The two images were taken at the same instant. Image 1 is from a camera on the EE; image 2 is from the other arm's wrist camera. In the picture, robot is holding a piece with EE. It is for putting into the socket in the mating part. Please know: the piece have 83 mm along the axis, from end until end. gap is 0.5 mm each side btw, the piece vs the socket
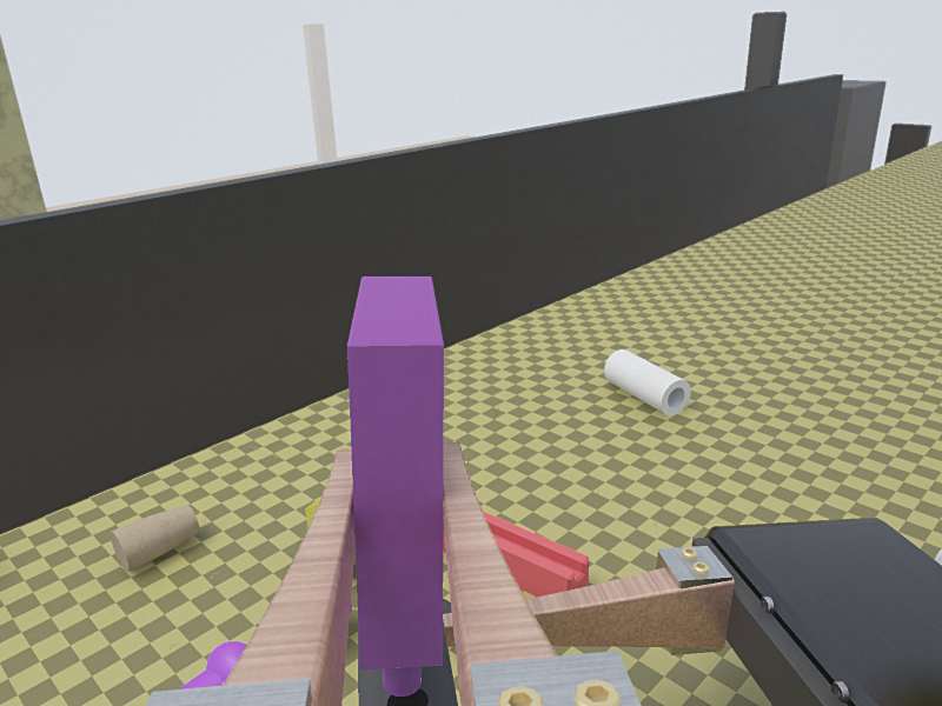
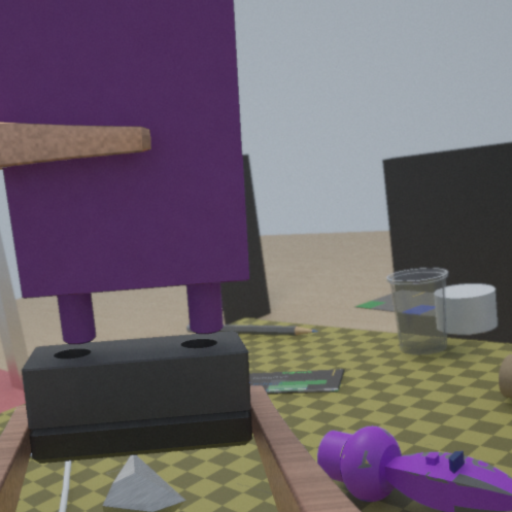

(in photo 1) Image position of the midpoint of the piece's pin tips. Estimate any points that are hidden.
(402, 637)
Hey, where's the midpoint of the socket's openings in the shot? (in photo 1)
(403, 654)
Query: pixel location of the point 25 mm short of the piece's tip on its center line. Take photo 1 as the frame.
(400, 547)
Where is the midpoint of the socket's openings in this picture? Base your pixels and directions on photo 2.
(136, 348)
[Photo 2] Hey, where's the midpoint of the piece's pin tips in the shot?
(143, 334)
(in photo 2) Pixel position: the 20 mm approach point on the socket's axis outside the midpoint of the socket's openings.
(129, 268)
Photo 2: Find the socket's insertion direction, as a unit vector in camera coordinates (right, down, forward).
[0.06, 0.98, 0.20]
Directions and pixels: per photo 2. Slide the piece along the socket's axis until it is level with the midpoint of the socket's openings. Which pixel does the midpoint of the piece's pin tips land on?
(144, 348)
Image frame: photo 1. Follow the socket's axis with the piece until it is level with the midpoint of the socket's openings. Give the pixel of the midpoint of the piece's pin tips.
(403, 648)
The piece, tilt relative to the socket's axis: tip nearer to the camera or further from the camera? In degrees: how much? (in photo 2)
further, 4 deg
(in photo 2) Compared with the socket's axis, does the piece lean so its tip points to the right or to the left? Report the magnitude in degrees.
right, 1 deg
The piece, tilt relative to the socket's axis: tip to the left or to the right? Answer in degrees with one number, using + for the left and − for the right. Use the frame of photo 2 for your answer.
-1
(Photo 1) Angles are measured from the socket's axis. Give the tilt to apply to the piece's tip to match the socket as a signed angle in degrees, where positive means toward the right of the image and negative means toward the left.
+4°
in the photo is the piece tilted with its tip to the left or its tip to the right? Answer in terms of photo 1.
left
